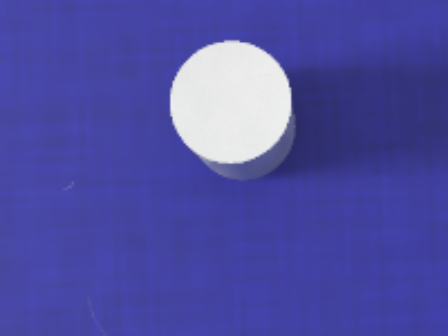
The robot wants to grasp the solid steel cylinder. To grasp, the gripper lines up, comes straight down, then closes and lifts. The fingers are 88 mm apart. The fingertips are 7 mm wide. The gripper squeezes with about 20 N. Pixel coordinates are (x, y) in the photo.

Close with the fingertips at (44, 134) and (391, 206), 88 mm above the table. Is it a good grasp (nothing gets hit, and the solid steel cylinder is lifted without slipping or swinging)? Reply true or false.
false
